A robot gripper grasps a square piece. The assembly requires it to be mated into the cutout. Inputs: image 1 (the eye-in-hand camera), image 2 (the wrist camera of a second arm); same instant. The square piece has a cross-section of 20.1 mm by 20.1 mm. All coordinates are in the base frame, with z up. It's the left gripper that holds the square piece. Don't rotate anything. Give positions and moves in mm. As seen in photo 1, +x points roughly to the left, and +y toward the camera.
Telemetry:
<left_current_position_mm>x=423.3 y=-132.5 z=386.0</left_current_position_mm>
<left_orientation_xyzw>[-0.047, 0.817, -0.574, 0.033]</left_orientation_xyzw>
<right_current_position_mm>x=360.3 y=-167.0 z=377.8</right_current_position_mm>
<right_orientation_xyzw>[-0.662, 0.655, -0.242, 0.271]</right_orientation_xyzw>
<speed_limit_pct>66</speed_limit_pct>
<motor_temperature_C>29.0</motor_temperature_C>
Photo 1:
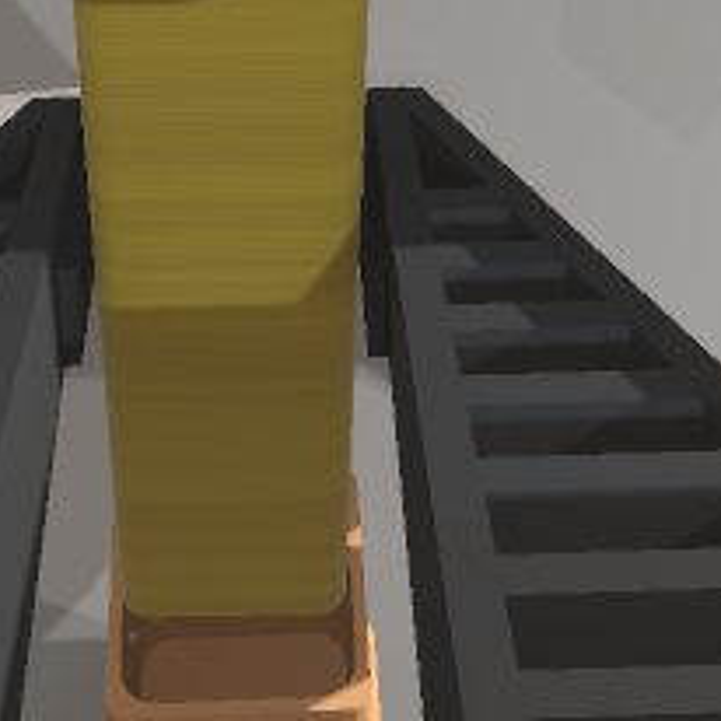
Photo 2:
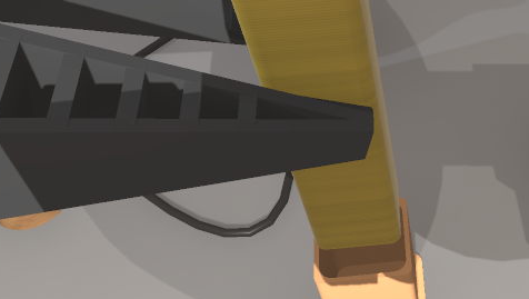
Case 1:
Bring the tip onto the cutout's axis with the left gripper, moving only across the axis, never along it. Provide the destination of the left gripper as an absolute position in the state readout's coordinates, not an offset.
x=423.3 y=-131.8 z=386.0
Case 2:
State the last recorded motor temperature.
29.0 C
